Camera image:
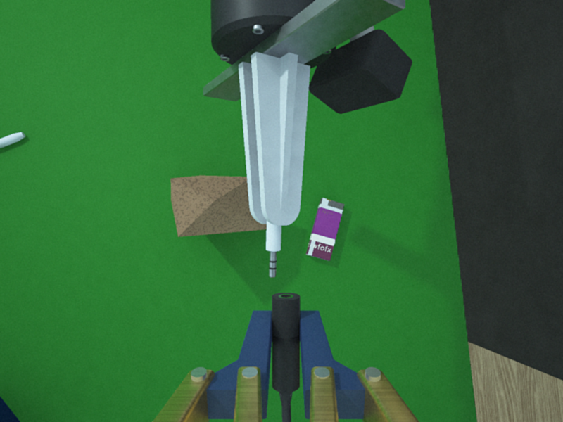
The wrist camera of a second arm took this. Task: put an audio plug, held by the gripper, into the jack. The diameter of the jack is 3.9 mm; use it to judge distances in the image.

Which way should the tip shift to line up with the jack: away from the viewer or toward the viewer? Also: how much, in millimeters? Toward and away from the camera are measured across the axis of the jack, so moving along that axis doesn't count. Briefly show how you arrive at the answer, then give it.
Tip at (272, 277), jack at (285, 296)
Gap along the axis ≈ 0.3 mm
Pushed straight in, it lands at (272, 277)
Its miss has a component of 18.5 px away from the viewer
Scale that way ≈ 0.54 px/mm
Offset = 18.5 / 0.54 = 34.3 mm
Final answer: 34.3 mm toward
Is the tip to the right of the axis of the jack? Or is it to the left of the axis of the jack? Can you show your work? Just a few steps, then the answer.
Tip at (272, 277), jack at (285, 296)
Gap along the axis ≈ 0.3 mm
Pushed straight in, it lands at (272, 277)
Its miss has a component of 13.3 px to the left
Scale that way ≈ 2.21 px/mm
Offset = 13.3 / 2.21 = 6.0 mm
Final answer: Left
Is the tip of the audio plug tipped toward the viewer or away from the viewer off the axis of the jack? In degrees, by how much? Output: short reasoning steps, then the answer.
If it were straight, the audio plug would be seen about 78° from end-on
It's seen about 73° from end-on
Its back end leans 78 - 73 = 5° toward the viewer, so its tip points away from the viewer
Final answer: 5° away
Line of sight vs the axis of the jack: 75°
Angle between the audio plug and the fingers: 5°
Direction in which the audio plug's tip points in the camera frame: [-0.04, 0.99, 0.12]
